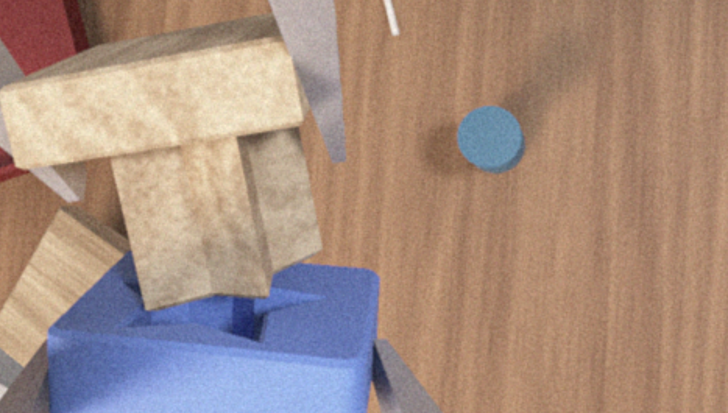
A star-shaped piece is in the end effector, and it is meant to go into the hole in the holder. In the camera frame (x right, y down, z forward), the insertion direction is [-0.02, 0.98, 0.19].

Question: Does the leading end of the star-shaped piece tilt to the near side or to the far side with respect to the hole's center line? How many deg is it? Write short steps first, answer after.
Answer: If it were straight, the star-shaped piece would be seen about 71° from end-on
It's seen about 71° from end-on
Its back end leans 71 - 71 = 0°
Final answer: 0°

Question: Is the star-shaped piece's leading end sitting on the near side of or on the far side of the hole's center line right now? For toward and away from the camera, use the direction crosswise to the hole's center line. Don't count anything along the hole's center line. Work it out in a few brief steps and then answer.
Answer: Leading end at (225, 276), hole at (211, 299)
Gap along the axis ≈ 3.8 mm
Pushed straight in, it lands at (225, 292)
Its miss has a component of 6.5 px to the far side
Scale that way ≈ 1.63 px/mm
Offset = 6.5 / 1.63 = 4.0 mm
Final answer: far side

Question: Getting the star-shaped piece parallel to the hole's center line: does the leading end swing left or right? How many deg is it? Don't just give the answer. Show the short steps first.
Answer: Leading end at (225, 276)
50 mm back along its center line: (177, 53)
If it were straight, that would be at (230, 48)
The difference has a component of 52.1 px left
At about 4.78 px/mm, that's 52.1 / 4.78 = 10.9 mm
Its back end leans asin(10.9 / 50) = 13° that way, so its leading end points right
Final answer: left, 13°

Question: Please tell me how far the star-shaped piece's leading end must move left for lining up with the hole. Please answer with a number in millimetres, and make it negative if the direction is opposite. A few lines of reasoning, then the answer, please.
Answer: Leading end at (225, 276), hole at (211, 299)
Gap along the axis ≈ 3.8 mm
Pushed straight in, it lands at (225, 292)
Its miss has a component of 14.2 px right
Scale that way ≈ 4.59 px/mm
Offset = 14.2 / 4.59 = 3.1 mm
Final answer: 3.1

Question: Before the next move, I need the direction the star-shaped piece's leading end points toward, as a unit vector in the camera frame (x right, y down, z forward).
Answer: [0.20, 0.96, 0.19]

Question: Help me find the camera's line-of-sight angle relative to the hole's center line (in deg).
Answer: 69°

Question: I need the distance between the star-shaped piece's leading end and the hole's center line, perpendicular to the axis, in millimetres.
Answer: 5.0 mm
